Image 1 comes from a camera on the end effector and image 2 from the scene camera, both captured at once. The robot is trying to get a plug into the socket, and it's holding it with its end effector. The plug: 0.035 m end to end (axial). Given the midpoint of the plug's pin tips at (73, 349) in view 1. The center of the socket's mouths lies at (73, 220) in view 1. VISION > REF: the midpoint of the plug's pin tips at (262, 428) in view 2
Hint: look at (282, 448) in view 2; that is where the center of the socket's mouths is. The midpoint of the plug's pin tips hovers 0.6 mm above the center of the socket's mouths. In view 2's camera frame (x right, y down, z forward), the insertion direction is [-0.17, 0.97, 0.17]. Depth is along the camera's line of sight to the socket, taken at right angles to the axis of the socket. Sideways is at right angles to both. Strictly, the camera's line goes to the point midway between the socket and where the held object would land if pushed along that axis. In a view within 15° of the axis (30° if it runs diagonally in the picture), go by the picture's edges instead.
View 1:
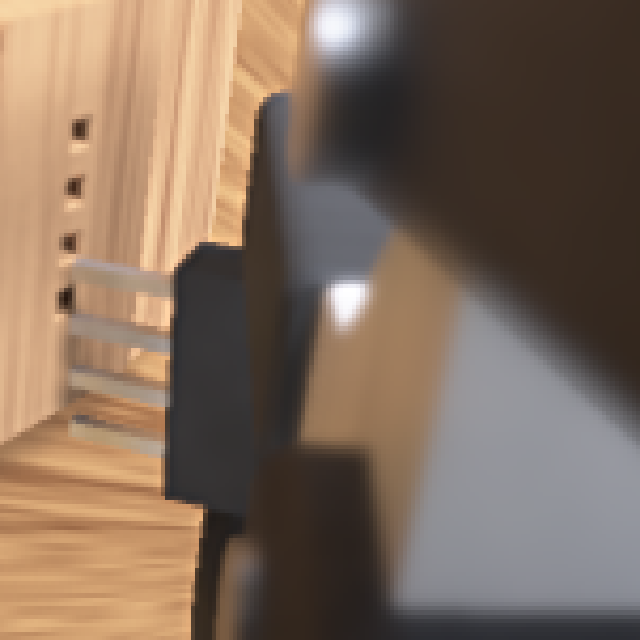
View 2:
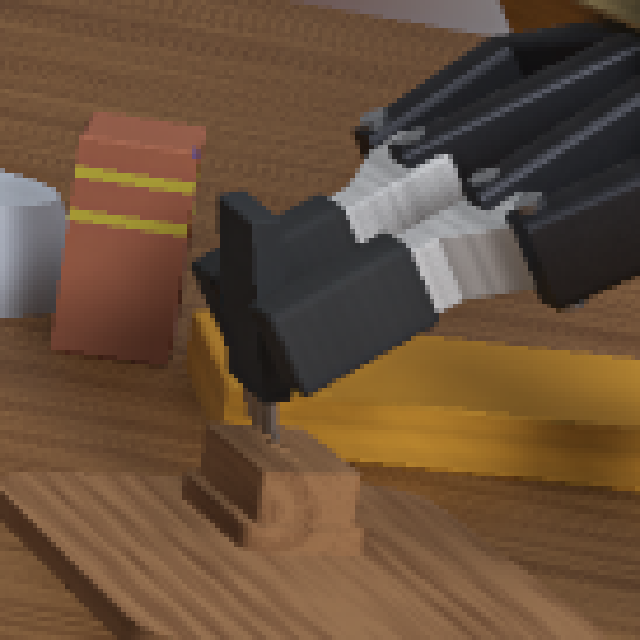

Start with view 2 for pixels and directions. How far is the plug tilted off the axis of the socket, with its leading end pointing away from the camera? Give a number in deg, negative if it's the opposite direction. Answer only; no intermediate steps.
+9

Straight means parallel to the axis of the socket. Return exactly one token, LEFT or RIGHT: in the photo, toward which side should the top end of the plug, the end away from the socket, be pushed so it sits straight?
RIGHT

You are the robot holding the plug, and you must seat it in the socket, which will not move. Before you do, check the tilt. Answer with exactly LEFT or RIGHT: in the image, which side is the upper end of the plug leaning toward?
LEFT

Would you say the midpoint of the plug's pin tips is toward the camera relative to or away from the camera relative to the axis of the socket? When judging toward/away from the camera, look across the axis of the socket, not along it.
Away

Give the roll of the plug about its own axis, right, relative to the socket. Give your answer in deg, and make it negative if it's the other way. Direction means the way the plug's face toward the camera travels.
+1
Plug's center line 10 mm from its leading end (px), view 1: (233, 382)
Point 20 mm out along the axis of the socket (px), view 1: (389, 333)
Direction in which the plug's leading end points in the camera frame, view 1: [-0.95, -0.12, 0.30]
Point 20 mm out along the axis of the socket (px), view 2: (303, 314)
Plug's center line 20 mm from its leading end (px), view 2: (254, 300)
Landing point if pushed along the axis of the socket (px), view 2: (261, 433)
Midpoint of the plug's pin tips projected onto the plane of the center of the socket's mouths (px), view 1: (65, 345)
